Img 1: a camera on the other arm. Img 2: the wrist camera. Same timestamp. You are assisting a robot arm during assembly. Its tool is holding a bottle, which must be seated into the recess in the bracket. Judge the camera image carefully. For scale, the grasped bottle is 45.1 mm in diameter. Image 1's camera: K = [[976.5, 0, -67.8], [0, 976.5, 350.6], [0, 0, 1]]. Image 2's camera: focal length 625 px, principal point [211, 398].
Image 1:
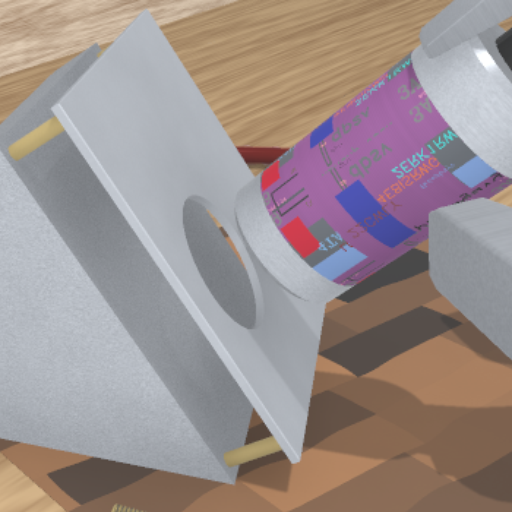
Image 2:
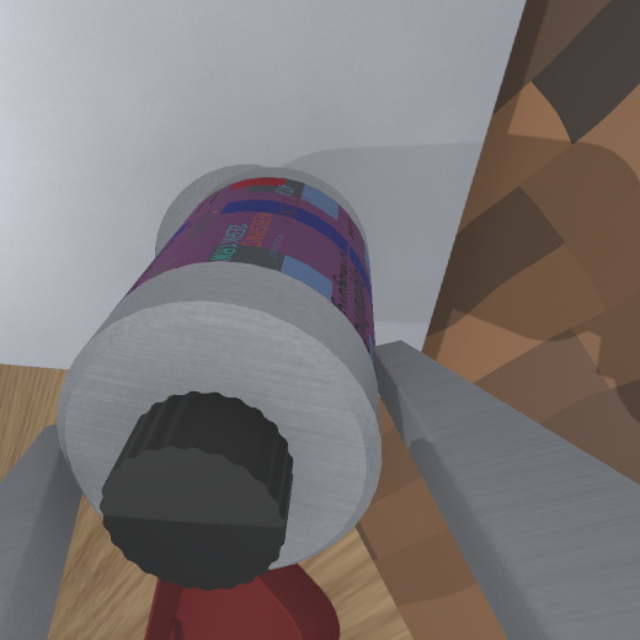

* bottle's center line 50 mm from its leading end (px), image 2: [243, 357]
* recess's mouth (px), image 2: [244, 258]
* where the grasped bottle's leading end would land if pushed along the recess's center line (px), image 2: [266, 243]

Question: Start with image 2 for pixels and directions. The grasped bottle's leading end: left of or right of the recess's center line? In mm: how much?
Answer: right, 6.8 mm

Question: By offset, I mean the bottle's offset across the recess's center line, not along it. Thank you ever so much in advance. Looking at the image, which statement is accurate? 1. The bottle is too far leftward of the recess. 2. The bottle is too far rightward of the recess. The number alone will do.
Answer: 2
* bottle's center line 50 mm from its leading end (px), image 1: [420, 146]
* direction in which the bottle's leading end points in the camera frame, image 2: [0.19, -0.52, 0.84]
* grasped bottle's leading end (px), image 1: [281, 246]
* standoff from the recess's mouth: 16.4 mm
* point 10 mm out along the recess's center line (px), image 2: [246, 269]
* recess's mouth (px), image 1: [224, 261]
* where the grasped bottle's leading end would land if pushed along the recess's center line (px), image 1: [235, 268]
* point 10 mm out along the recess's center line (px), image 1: [252, 247]
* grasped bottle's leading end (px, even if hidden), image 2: [273, 262]

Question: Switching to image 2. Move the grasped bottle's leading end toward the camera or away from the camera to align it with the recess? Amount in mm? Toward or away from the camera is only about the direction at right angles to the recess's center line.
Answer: away, 1.8 mm

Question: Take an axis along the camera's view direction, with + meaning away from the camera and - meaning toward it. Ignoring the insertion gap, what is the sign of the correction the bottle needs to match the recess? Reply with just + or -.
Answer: +

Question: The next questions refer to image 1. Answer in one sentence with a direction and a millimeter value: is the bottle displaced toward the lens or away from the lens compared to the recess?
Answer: It is displaced 6.0 mm away from the lens.

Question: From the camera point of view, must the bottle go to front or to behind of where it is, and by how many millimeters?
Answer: To front, 6.0 mm
